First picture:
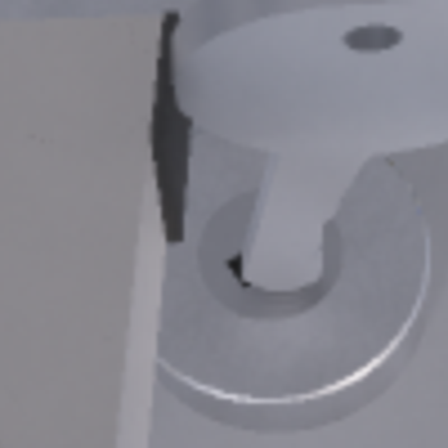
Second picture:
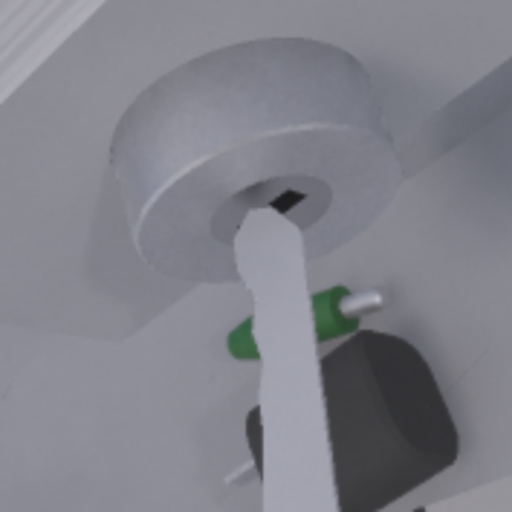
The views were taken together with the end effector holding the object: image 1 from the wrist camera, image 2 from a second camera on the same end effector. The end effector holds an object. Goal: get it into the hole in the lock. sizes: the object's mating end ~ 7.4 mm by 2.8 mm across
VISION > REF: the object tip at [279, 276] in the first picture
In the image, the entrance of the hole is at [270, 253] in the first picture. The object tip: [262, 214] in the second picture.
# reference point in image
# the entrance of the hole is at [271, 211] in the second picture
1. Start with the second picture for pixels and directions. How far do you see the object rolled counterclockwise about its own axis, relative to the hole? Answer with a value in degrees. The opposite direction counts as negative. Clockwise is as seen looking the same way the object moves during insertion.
-32

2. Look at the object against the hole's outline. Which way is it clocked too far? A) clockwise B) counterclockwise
A

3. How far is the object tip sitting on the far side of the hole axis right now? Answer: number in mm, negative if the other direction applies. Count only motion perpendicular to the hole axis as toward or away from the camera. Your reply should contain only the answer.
-2.8

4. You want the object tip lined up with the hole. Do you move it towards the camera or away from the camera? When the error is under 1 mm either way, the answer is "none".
away

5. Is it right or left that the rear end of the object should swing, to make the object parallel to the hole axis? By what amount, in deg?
right, 10°

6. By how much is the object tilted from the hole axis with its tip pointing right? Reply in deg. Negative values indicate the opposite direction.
10

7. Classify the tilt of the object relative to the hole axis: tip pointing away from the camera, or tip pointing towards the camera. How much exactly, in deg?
towards, 1°

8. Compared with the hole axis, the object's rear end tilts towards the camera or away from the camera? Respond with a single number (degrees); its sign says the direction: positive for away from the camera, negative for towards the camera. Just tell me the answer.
1
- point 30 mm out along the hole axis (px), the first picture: [244, 129]
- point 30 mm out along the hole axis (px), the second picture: [360, 475]
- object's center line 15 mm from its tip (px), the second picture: [278, 351]
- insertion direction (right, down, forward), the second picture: [-0.28, -0.87, 0.40]
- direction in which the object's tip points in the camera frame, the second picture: [-0.11, -0.92, 0.37]
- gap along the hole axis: 1.5 mm
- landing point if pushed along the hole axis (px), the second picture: [258, 202]
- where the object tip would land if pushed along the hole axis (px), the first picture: [281, 281]
